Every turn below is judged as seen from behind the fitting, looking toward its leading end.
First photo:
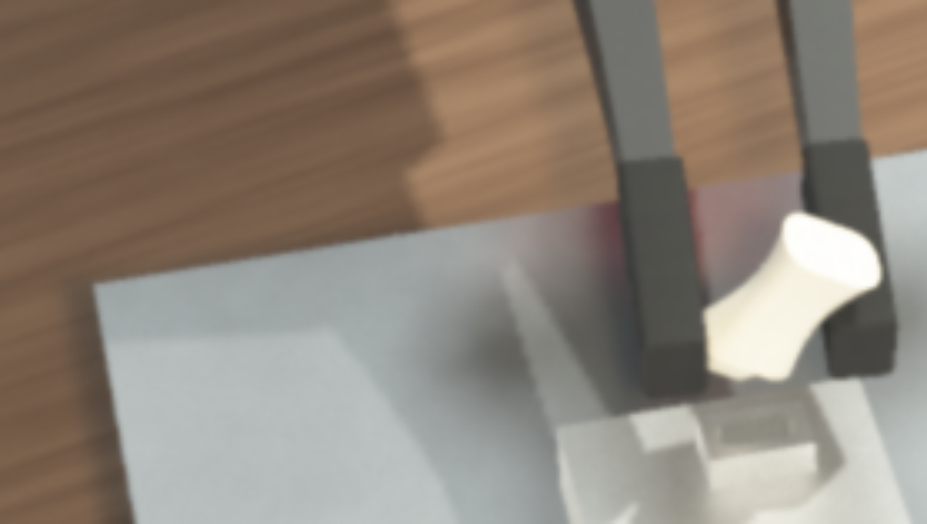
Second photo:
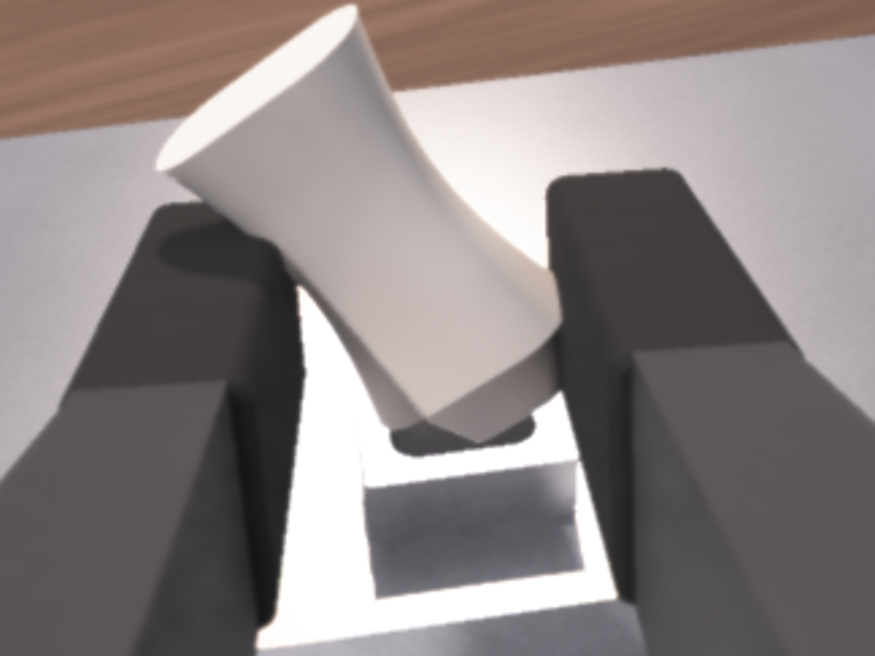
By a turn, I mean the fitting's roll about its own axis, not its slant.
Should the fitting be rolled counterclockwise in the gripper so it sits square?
Yes
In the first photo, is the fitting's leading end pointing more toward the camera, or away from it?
Away
